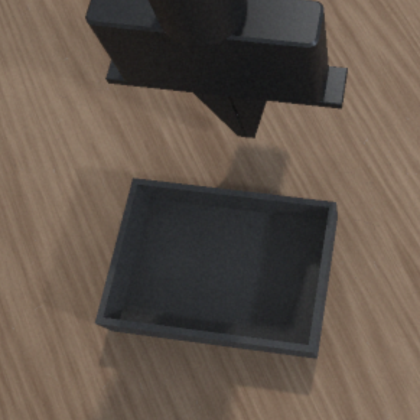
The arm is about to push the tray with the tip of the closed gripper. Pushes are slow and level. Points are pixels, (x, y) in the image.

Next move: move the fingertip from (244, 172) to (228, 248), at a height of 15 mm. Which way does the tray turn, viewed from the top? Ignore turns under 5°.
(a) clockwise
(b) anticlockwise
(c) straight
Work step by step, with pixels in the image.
In the image, it goes mostly down.
The center of mass is at (225, 269).
The push's line passes through the center of mass.
Pushing down, through the center of mass, slides it with almost no turn.
Answer: c
